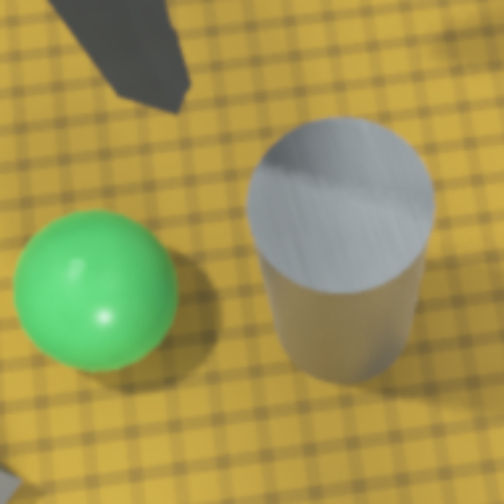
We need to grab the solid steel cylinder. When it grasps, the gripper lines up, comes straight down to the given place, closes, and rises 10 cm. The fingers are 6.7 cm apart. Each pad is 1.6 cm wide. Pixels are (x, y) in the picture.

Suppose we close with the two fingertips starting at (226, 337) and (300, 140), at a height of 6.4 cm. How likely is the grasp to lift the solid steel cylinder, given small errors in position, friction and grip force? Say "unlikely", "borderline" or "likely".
unlikely
